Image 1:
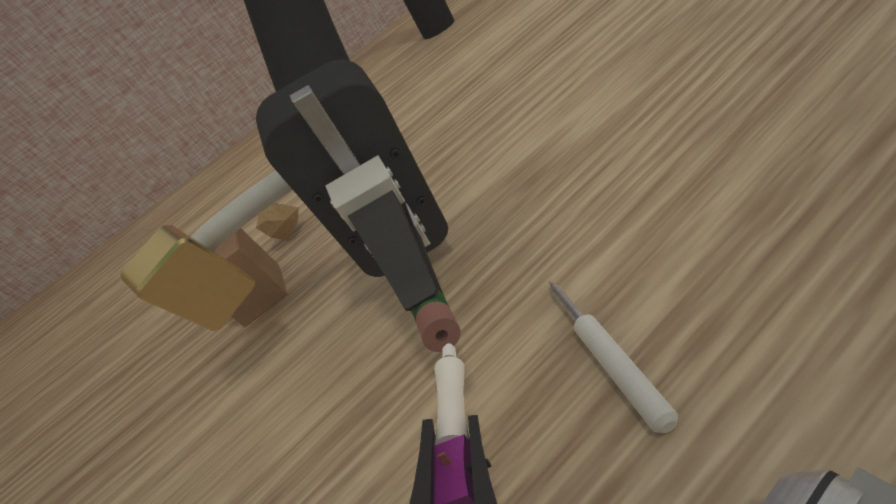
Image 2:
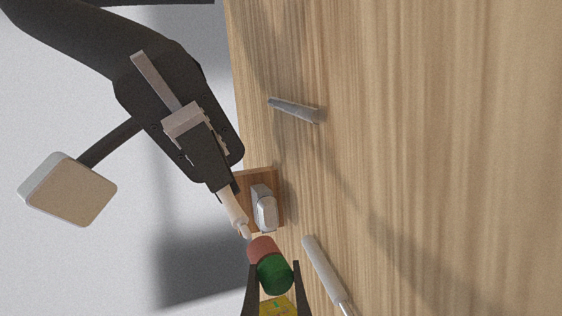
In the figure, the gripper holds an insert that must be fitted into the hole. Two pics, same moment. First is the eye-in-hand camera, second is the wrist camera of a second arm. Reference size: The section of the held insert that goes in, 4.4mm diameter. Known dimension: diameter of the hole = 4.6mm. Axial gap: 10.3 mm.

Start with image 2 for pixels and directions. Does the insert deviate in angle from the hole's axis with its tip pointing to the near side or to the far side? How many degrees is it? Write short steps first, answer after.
Tip at [248, 237]
30 mm back along its center line: [227, 198]
If it were straight, that would be at [232, 206]
The difference has a component of 10.1 px to the near side
At about 1.41 px/mm, that's 10.1 / 1.41 = 7.2 mm
Its rear end leans asin(7.2 / 30) = 14° that way, so its tip points to the far side
Final answer: far side, 14 degrees
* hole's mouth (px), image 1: [441, 335]
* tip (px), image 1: [448, 346]
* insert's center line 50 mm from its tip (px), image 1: [453, 482]
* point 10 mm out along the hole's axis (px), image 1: [448, 352]
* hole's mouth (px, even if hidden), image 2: [260, 247]
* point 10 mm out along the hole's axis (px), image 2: [253, 234]
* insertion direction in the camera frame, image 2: [0.41, 0.39, -0.82]
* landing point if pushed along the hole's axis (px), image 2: [255, 251]
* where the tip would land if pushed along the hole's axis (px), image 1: [441, 329]
